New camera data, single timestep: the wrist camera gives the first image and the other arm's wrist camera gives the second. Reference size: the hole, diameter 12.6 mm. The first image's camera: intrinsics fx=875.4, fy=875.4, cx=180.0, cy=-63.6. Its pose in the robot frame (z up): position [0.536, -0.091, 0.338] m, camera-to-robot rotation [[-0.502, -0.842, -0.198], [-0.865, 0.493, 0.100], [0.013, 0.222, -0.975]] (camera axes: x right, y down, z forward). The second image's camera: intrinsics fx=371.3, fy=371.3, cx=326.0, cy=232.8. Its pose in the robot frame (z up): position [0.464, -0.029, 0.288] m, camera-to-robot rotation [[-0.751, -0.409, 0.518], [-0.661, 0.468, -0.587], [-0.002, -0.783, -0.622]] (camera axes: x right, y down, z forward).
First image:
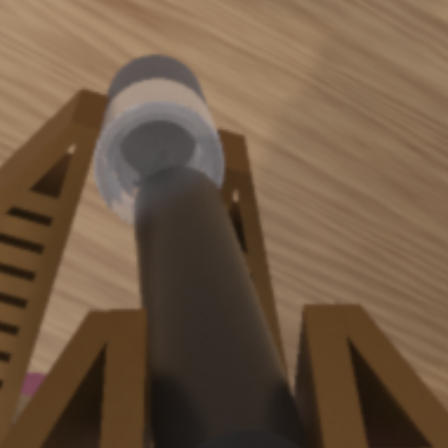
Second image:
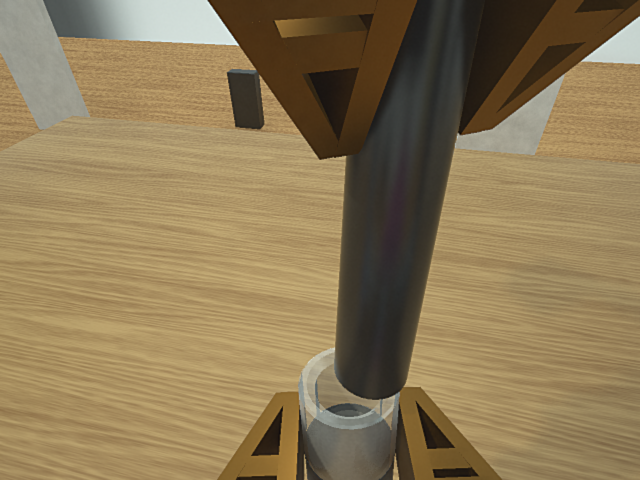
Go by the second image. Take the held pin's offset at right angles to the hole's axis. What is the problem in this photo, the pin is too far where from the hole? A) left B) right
B
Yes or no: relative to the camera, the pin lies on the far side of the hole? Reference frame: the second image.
No
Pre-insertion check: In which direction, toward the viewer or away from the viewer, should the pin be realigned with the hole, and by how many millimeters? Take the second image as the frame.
Away from the viewer, 3 mm
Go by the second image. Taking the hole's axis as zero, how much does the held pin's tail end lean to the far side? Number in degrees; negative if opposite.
-3
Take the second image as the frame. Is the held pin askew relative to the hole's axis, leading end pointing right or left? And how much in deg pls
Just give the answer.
4 degrees left
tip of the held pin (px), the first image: (178, 210)
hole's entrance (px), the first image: (159, 166)
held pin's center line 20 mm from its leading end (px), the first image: (194, 281)
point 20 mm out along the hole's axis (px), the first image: (162, 214)
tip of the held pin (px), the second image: (370, 367)
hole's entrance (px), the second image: (348, 381)
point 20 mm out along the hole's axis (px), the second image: (347, 292)
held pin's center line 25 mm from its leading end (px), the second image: (386, 240)
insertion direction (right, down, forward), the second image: [0.04, 0.89, 0.45]
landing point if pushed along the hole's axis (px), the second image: (369, 394)
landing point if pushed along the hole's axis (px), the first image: (176, 194)
